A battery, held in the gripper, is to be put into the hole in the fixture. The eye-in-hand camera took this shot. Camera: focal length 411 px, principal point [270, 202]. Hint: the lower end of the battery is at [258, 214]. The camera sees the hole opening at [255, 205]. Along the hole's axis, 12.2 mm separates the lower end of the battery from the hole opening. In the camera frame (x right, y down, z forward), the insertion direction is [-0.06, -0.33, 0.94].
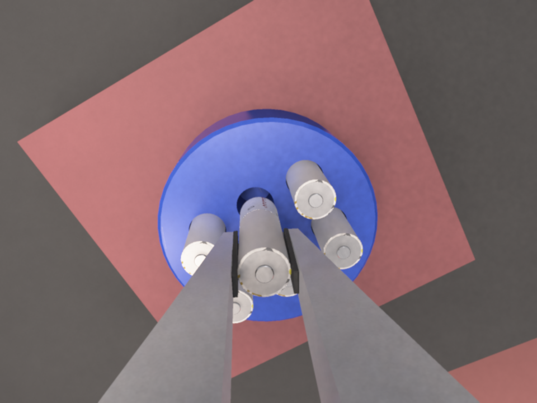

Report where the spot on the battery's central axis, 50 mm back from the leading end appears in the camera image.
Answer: [262, 255]
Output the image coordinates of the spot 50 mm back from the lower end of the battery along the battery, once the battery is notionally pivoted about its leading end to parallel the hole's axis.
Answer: [263, 263]
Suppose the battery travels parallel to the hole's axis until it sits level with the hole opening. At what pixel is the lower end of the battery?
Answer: [258, 206]
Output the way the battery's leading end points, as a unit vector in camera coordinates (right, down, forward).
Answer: [-0.05, -0.27, 0.96]
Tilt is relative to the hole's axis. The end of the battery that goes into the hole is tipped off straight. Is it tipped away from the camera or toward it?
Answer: away
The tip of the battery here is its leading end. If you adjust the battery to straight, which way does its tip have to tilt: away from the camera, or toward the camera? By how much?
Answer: Toward the camera, 4 degrees
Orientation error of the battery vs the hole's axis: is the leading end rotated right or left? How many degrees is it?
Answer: 0°
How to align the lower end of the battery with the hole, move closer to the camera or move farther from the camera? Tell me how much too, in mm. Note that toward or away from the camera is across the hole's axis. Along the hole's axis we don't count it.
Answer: closer, 1 mm
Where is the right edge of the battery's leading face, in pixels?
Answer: [277, 213]
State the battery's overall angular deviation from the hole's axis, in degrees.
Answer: 4°
